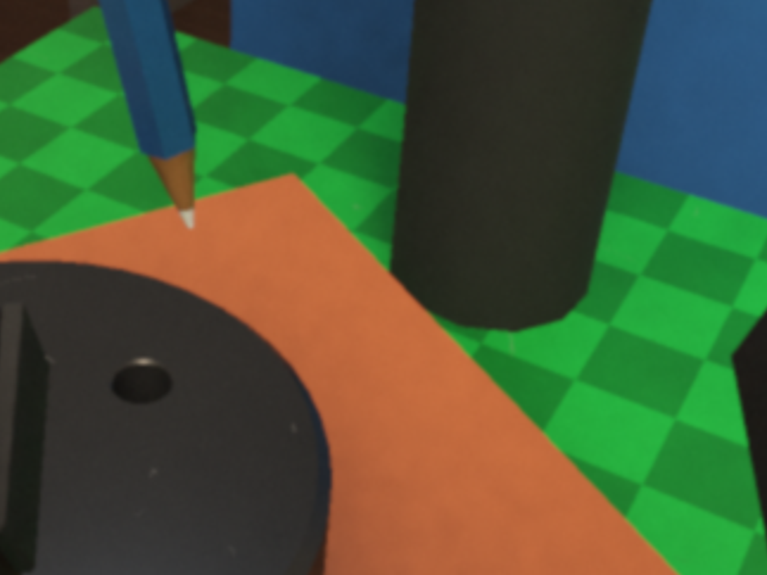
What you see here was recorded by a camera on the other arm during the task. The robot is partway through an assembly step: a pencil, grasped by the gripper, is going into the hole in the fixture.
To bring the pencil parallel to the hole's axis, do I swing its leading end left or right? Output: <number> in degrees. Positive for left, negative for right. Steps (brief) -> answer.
Leading end at [190, 226]
20 mm back along its center line: [155, 86]
If it were straight, that would be at [189, 75]
The difference has a component of 34.6 px left
At about 9.37 px/mm, that's 34.6 / 9.37 = 3.7 mm
Its back end leans asin(3.7 / 20) = 11° that way, so its leading end points right
Final answer: 11
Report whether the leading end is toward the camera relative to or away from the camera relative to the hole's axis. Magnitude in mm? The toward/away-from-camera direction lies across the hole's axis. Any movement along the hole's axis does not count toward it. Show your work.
Leading end at [190, 226], hole at [141, 381]
Gap along the axis ≈ 35.7 mm
Pushed straight in, it lands at [191, 444]
Its miss has a component of 64.7 px toward the camera
Scale that way ≈ 5.11 px/mm
Offset = 64.7 / 5.11 = 12.7 mm
Final answer: Toward, 12.7 mm
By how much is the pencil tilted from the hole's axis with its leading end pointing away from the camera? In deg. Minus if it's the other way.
5
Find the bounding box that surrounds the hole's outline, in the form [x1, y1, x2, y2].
[112, 361, 171, 401]
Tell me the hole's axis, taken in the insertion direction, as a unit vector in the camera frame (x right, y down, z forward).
[-0.02, 0.80, 0.60]
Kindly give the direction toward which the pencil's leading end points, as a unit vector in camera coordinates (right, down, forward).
[0.15, 0.73, 0.66]
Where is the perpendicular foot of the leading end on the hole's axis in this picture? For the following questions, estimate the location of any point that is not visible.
[134, 167]
